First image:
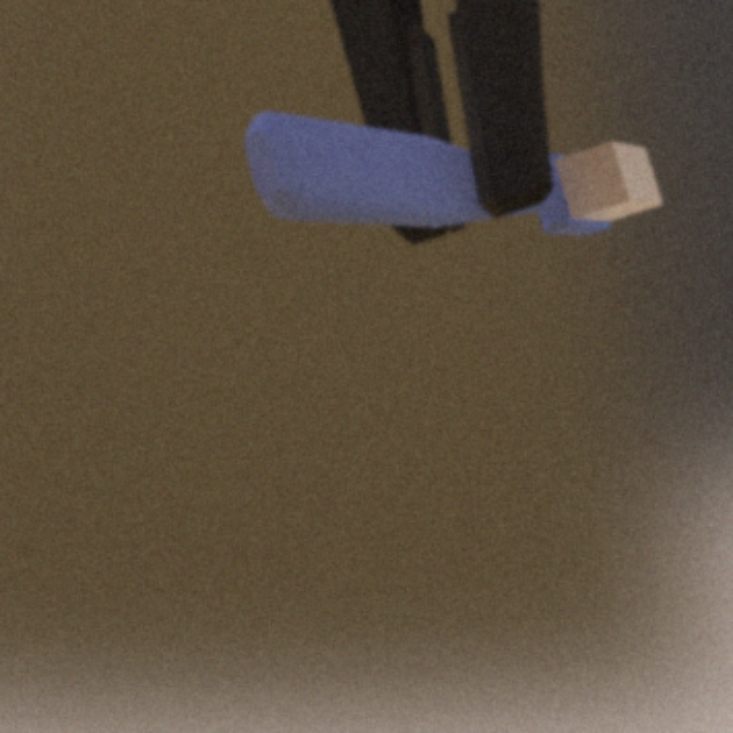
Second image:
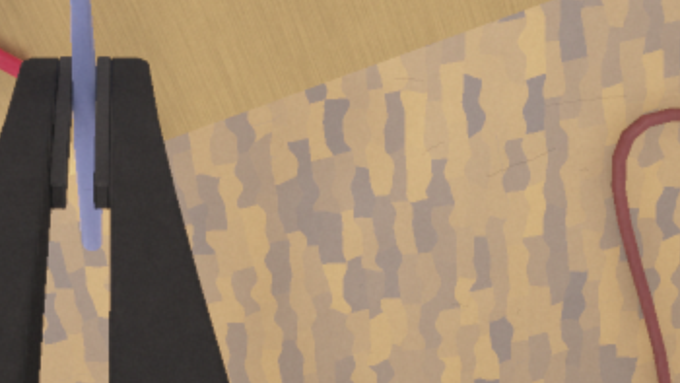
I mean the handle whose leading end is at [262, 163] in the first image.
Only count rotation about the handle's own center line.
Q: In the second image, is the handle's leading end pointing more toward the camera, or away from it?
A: away
